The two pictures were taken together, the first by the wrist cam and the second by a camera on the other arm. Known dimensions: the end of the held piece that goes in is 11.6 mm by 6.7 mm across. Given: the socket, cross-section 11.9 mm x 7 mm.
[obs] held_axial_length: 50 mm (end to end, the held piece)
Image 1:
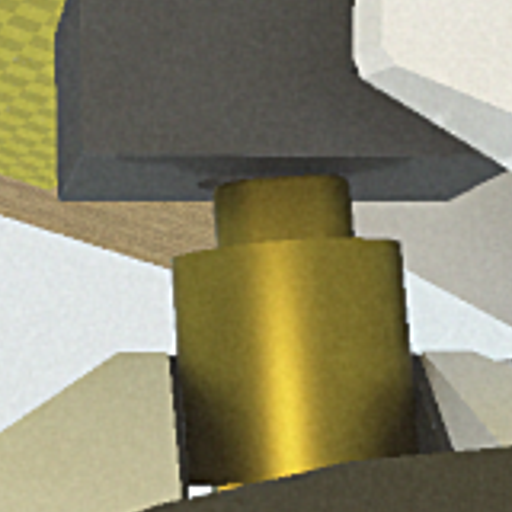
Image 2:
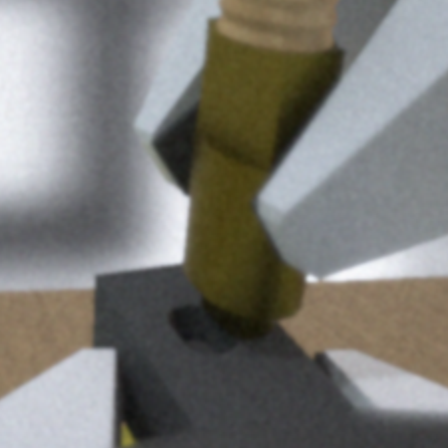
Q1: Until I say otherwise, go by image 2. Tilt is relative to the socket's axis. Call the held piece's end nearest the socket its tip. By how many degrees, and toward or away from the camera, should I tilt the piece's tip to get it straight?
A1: 2 degrees, toward the camera.

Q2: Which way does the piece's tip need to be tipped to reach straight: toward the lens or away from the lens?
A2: Toward the lens, by 2°.

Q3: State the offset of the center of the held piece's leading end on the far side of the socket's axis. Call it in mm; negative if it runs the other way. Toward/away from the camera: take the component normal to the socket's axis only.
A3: 2.3

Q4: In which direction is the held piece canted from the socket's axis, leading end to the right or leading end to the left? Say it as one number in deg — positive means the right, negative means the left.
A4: -1

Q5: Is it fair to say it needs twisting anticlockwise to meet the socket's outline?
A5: No

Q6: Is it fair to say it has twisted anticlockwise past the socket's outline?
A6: Yes
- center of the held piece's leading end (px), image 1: (280, 183)
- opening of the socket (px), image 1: (265, 183)
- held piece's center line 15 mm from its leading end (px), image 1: (295, 363)
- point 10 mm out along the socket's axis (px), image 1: (270, 297)
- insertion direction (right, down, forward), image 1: [-0.03, -0.98, 0.19]
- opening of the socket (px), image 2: (201, 329)
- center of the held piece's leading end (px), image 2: (235, 316)
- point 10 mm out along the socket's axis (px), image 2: (208, 260)
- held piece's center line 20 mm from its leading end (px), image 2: (256, 176)
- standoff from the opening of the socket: 1.0 mm
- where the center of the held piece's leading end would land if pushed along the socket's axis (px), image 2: (234, 323)
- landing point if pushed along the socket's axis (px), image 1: (280, 171)

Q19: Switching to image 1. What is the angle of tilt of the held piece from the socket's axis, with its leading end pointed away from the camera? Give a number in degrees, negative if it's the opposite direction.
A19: -1
